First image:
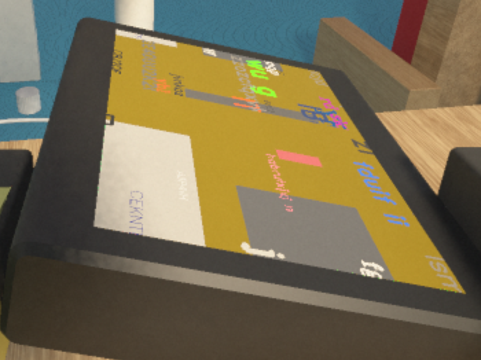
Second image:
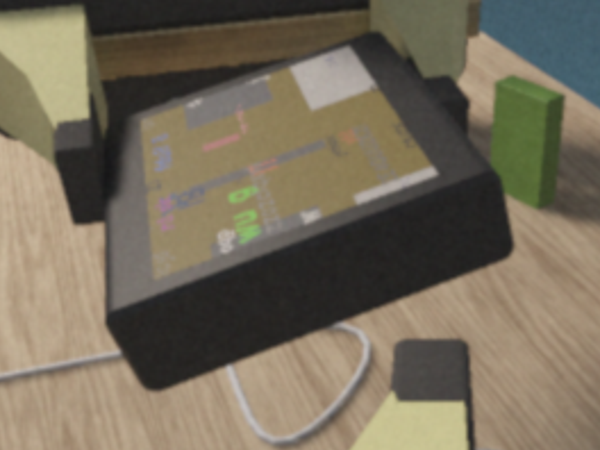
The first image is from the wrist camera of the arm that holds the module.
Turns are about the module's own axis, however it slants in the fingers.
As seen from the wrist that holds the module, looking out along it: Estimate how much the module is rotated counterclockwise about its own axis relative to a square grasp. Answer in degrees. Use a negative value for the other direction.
-13.6

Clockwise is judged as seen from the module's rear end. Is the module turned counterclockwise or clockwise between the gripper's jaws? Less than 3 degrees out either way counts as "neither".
clockwise

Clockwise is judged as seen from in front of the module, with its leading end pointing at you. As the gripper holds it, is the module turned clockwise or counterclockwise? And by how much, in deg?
13.6 degrees counterclockwise
